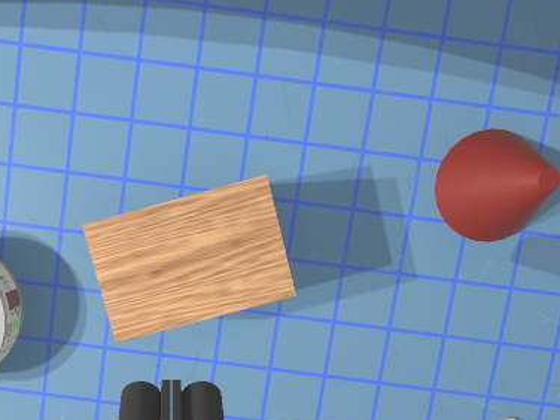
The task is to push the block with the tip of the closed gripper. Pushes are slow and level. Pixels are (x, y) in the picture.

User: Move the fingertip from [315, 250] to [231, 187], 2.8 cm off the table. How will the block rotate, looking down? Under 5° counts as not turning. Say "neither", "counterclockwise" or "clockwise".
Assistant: counterclockwise

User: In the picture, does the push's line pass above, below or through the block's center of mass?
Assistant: Above it

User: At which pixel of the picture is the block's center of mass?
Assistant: [187, 255]

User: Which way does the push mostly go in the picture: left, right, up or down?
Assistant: left
